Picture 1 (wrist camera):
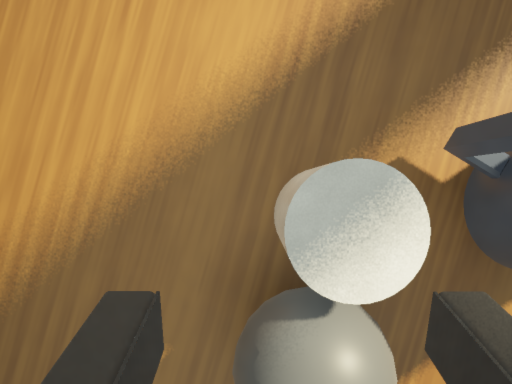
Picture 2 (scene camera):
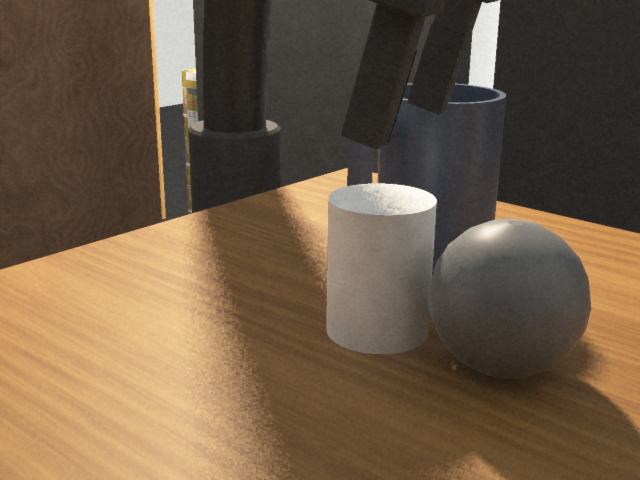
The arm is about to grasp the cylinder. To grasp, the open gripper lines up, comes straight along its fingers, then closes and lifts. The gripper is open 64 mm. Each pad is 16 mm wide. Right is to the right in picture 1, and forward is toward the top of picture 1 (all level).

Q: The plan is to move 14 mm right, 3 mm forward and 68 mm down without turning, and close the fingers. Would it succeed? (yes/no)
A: no

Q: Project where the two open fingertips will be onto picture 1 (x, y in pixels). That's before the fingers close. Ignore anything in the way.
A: [236, 256] and [388, 256]

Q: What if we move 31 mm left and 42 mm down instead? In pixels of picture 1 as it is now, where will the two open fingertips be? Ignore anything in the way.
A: [104, 277] and [286, 278]
